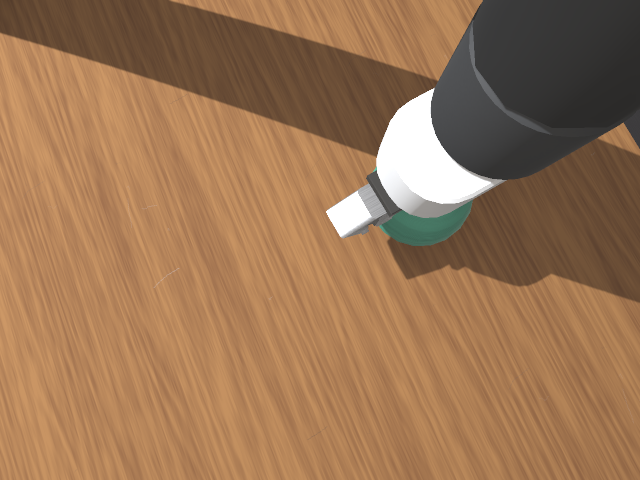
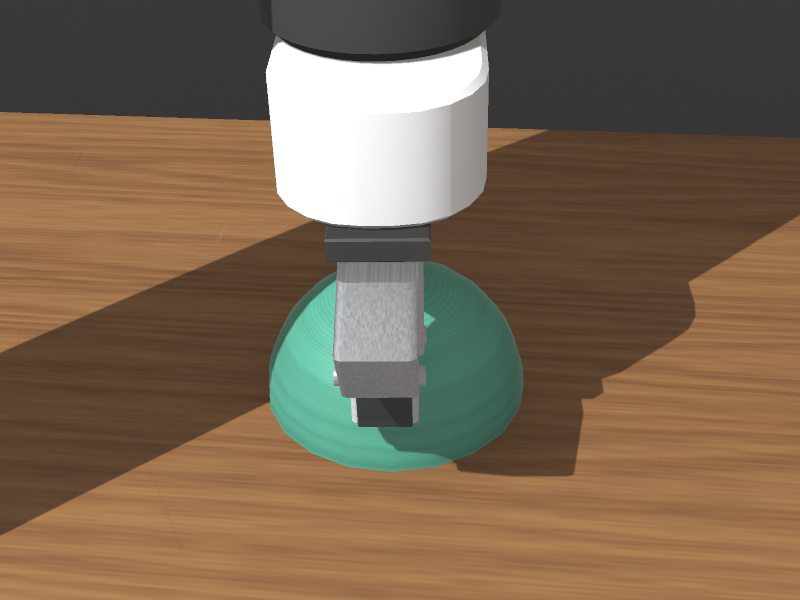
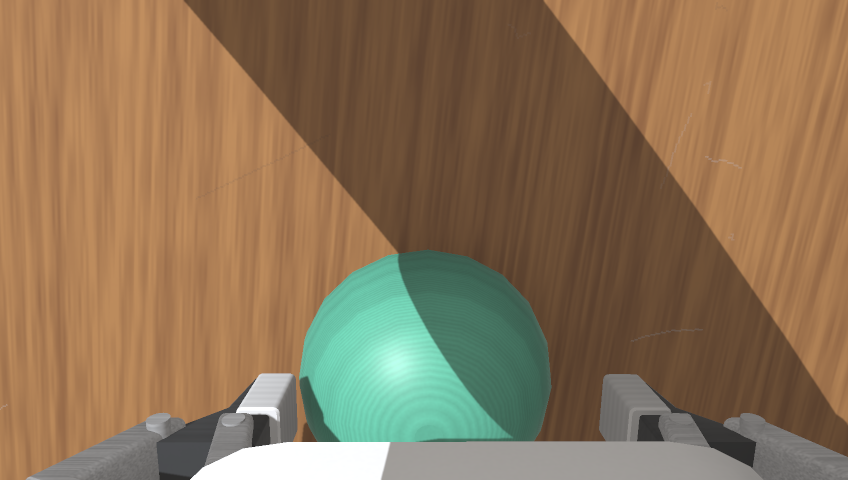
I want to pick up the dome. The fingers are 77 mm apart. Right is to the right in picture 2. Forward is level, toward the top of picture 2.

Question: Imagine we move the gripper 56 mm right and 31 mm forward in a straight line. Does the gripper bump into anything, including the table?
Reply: Yes.
